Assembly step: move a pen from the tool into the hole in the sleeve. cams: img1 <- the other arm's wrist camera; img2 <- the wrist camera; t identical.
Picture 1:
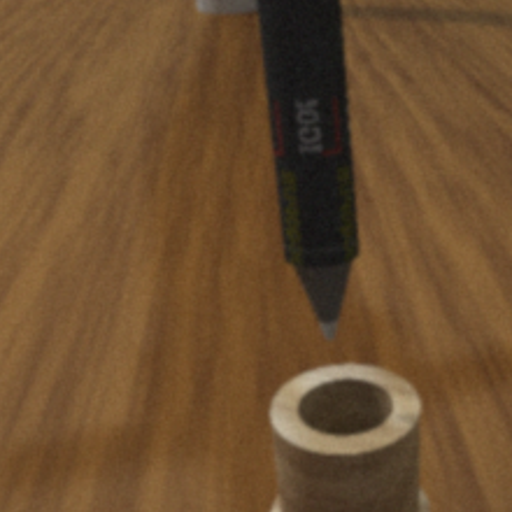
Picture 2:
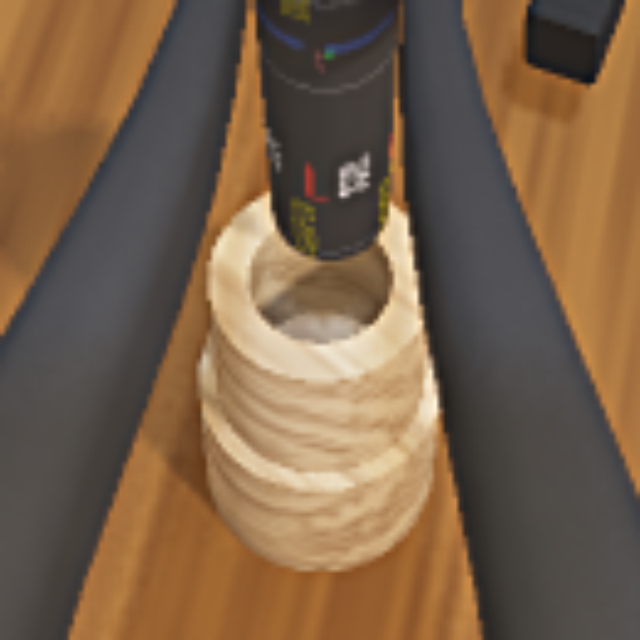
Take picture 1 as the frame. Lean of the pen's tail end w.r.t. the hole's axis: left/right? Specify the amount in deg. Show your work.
Bottom at (330, 339)
30 mm back along its center line: (311, 139)
If it were straight, that would be at (319, 147)
The difference has a component of 8.0 px left
At about 7.39 px/mm, that's 8.0 / 7.39 = 1.1 mm
Its tail end leans asin(1.1 / 30) = 2° that way, so its bottom points right
So: 2° left
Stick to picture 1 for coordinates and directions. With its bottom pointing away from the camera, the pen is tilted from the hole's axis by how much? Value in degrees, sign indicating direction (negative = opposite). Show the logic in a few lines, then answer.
If it were straight, the pen would be seen about 58° from end-on
It's seen about 68° from end-on
Its tail end leans 68 - 58 = 10° away from the camera, so its bottom points towards the camera
So: -10
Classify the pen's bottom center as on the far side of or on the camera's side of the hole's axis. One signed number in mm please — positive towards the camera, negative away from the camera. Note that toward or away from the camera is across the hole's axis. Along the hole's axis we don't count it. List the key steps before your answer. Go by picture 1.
Picture 1: bottom at (330, 339), hole at (345, 405)
Picture 2: bottom at (331, 253), hole at (320, 278)
Let g be the gap along the axis, d the offset away from picture 1's camera, and s the offset to the right in picture 1
s ≈ -1.8 mm
In picture 1 it looks 10.2 mm out along the axis: 0.81 g + 0.59 d + 0.01 s = 10.2
In picture 2 it looks 2.5 mm out along the axis: 0.48 g - 0.84 d + 0.25 s = 2.5
Solving: g = 10.7 mm, d = 2.6 mm
So: -2.6
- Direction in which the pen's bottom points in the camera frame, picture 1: [0.05, 0.93, 0.36]
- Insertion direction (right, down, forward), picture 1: [0.00, 0.86, 0.51]
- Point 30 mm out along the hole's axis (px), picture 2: (321, 121)
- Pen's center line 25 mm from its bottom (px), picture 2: (329, 156)
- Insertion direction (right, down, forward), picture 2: [-0.03, 0.59, 0.81]
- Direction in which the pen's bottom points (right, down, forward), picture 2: [-0.02, 0.45, 0.89]
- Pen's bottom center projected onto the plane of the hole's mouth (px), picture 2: (330, 304)
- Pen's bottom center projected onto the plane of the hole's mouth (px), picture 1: (333, 396)
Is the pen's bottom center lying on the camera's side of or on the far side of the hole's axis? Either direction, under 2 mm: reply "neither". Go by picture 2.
Camera's side
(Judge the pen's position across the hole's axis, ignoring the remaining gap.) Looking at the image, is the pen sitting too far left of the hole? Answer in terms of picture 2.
No
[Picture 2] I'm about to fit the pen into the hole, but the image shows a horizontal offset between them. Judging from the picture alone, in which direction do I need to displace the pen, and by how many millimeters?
Left, 1.0 mm.
